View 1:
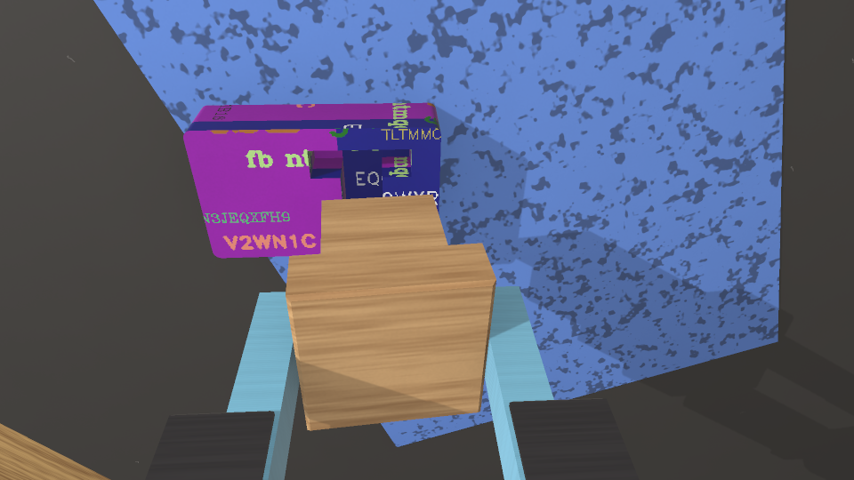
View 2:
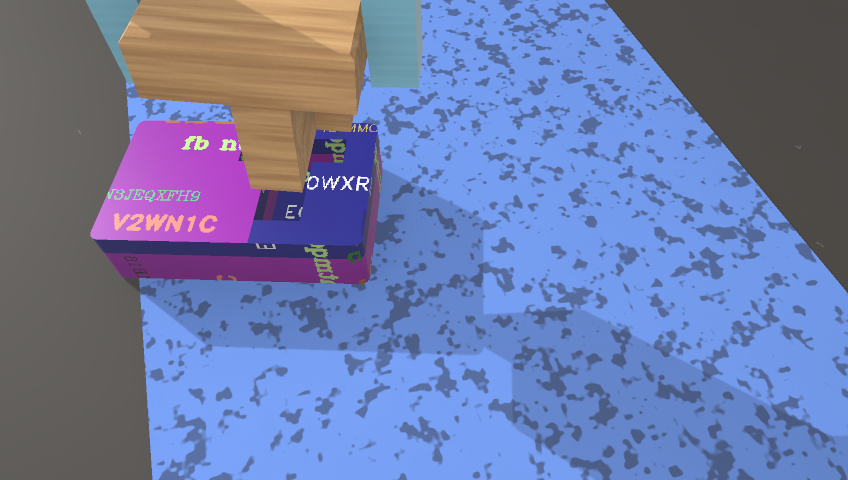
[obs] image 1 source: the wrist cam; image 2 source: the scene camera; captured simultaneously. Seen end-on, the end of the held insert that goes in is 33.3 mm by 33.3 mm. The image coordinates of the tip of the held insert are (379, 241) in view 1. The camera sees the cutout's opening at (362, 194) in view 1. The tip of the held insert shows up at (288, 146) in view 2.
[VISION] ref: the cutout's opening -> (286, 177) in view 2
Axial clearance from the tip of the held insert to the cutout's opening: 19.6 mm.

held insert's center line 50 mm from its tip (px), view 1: (394, 357)
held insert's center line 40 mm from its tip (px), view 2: (268, 26)
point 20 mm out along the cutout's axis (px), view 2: (272, 131)
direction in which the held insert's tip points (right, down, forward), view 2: [-0.05, 0.59, 0.80]
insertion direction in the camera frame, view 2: [0.03, 0.59, 0.80]
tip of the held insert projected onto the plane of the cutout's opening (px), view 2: (301, 191)
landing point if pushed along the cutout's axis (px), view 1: (379, 208)

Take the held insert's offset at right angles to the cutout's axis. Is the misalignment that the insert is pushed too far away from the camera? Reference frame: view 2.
No

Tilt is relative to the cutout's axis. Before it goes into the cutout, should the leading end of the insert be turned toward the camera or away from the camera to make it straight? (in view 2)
toward

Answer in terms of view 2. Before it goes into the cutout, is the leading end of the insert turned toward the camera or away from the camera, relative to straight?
away

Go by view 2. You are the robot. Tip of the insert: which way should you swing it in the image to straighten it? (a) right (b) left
a
